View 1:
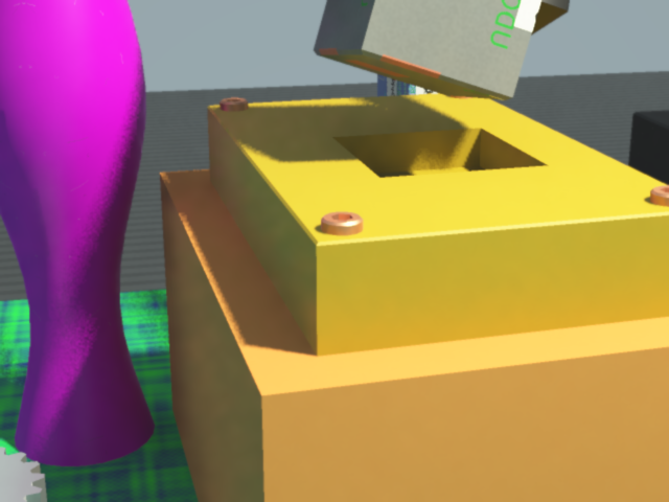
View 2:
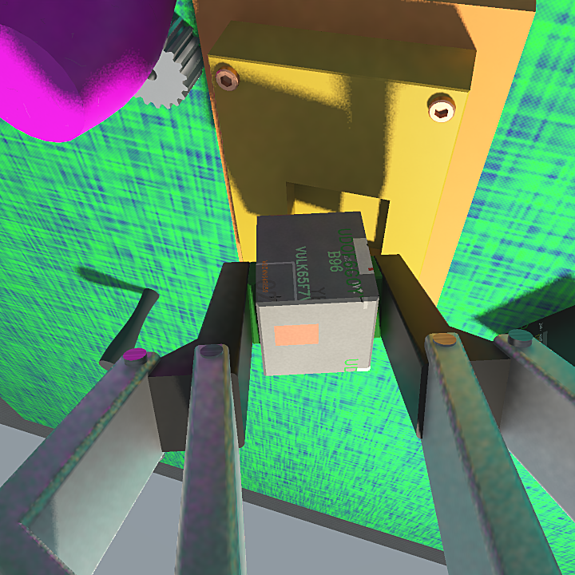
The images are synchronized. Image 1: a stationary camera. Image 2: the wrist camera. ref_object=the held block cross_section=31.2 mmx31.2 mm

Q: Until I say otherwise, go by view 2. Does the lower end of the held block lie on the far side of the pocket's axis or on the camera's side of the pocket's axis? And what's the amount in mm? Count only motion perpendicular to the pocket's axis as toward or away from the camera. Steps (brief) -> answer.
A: View 2: leading end at (308, 251), pocket at (335, 227)
View 1: leading end at (407, 76), pocket at (435, 150)
Let g be the gap along the axis, d the offset away from view 2's camera, and s the offset to the right in view 2
s ≈ -5.7 mm
In view 2 it looks 9.8 mm out along the axis: 0.75 g + 0.66 d + 0.01 s = 9.8
In view 1 it looks 14.3 mm out along the axis: 0.97 g - 0.24 d + 0.04 s = 14.3
Solving: g = 14.6 mm, d = -1.6 mm
Answer: camera's side, 1.6 mm

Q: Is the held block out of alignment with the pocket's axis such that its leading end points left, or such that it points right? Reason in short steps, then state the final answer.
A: Leading end at (308, 251)
30 mm back along its center line: (315, 321)
If it were straight, that would be at (281, 327)
The difference has a component of 29.9 px right
At about 3.5 px/mm, that's 29.9 / 3.5 = 8.5 mm
Its rear end leans asin(8.5 / 30) = 16° that way, so its leading end points left
Answer: left

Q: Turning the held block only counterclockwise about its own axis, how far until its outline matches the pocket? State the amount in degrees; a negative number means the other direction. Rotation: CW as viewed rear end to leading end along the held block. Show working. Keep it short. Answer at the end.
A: Across its leading end, its midline runs from (262, 253) to (354, 248)
Matched to the pocket, that would run from (262, 252) to (354, 249)
So it's rolled about 1° counterclockwise
Answer: -1

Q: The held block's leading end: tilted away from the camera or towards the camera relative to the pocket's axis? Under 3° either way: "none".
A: away

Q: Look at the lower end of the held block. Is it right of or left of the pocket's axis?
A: left

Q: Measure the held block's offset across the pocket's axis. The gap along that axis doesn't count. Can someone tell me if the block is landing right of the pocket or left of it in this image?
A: It's landing left of it.
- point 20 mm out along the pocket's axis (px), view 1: (438, 49)
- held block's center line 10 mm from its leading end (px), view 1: (421, 27)
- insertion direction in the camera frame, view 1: [0.00, 0.95, 0.33]
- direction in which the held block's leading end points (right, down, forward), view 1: [-0.27, 0.96, 0.08]
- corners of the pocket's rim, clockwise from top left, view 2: (285, 181), (390, 200), (379, 267), (289, 249)
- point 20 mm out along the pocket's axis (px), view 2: (320, 272)
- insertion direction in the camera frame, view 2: [0.28, -0.78, 0.55]
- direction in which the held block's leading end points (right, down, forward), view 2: [-0.04, -0.71, 0.70]
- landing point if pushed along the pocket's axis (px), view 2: (320, 219)
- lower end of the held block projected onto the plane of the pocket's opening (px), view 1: (405, 149)

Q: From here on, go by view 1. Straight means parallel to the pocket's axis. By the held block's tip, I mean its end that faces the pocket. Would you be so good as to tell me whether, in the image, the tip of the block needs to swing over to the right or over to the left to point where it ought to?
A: It needs to swing 15° over to the right.

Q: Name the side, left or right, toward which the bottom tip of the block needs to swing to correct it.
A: right

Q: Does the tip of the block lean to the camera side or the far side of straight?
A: It leans to the camera side, by 15°.
